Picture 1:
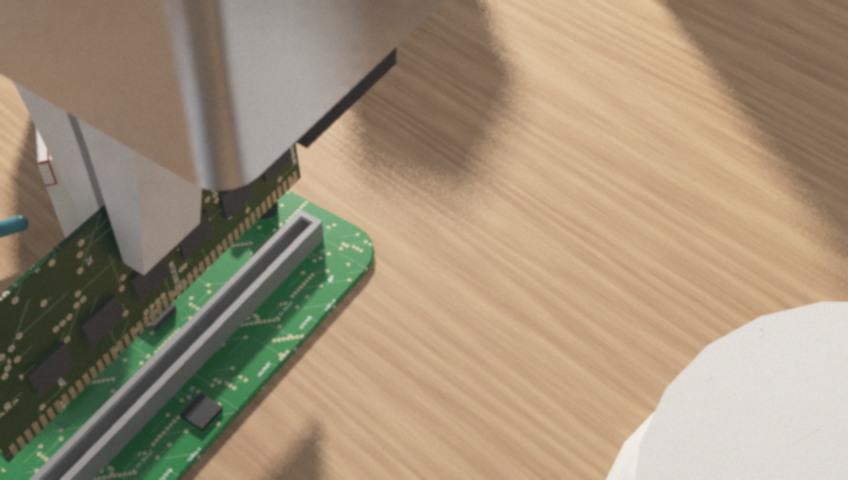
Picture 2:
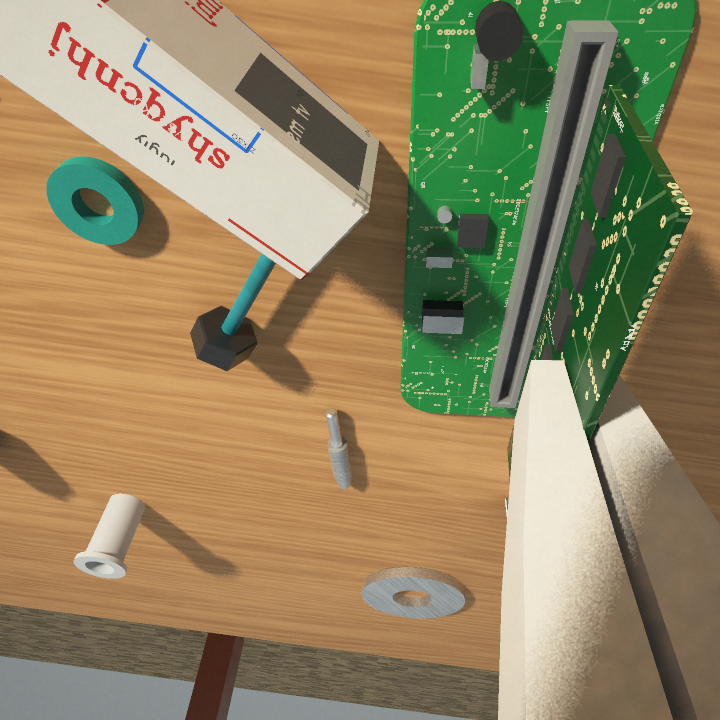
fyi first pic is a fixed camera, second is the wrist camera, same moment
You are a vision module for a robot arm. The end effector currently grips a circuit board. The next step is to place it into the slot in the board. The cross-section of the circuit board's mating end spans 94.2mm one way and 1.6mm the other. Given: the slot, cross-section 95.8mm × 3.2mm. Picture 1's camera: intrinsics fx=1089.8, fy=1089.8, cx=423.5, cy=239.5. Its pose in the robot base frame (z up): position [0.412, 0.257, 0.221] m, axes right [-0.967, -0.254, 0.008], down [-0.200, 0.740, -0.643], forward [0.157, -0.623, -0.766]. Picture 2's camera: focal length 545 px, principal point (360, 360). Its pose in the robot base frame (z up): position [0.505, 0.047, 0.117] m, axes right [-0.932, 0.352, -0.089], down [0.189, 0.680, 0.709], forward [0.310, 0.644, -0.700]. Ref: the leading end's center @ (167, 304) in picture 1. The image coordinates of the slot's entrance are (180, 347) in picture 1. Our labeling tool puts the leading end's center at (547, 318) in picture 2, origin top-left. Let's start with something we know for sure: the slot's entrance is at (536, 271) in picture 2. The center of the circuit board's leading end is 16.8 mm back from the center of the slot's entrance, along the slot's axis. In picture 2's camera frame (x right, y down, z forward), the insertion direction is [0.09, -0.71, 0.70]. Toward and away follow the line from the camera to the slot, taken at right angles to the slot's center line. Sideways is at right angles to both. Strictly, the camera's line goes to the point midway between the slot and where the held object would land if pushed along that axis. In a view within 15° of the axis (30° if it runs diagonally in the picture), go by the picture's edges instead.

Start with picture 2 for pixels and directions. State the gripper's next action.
Swing the circuit board's back end 2° to the right, pivoting on its leading end. Then push it straight in.
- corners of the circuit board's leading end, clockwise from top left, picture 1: (12, 450), (290, 181), (295, 184), (17, 454)
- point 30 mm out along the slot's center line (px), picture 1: (157, 267)
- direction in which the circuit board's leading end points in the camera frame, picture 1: [0.02, 0.66, 0.75]
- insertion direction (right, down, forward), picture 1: [-0.01, 0.64, 0.77]
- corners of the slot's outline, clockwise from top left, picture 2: (582, 50), (601, 50), (510, 401), (499, 400)
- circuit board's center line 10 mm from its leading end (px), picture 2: (552, 350)
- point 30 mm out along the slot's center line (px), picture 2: (557, 362)
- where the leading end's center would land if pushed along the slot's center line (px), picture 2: (536, 271)
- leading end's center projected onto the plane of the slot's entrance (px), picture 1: (180, 347)
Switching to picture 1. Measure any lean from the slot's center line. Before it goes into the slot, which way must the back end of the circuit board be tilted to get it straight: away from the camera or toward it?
The back end must be tilted 2° toward the camera.
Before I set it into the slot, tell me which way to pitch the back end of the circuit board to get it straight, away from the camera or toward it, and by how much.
Toward the camera by 2°
